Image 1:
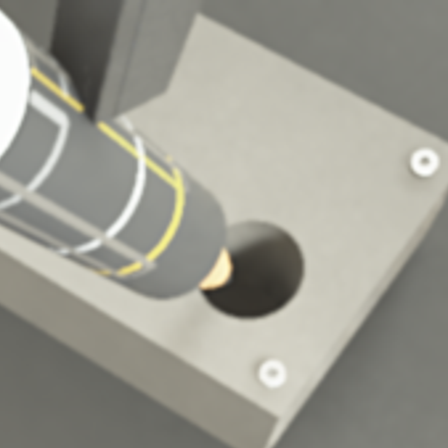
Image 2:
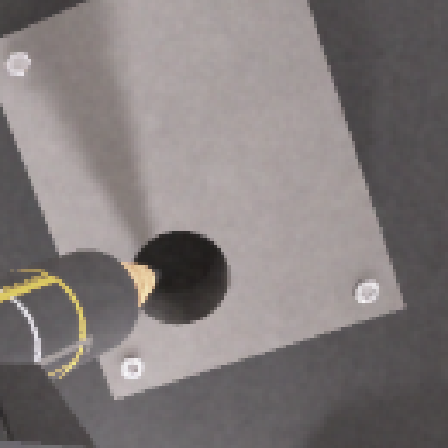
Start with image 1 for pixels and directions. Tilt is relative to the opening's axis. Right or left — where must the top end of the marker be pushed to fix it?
It must be pushed to the right.

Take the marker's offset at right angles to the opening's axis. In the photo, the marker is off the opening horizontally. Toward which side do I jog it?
The right side

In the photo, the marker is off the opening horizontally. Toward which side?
The left side

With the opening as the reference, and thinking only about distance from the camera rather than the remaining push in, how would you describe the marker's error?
Closer to the camera than the target

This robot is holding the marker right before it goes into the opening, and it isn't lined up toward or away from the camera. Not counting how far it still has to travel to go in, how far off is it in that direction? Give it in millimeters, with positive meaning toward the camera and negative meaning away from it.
+2.4 mm

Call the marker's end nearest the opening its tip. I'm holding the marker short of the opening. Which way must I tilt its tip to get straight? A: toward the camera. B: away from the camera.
A
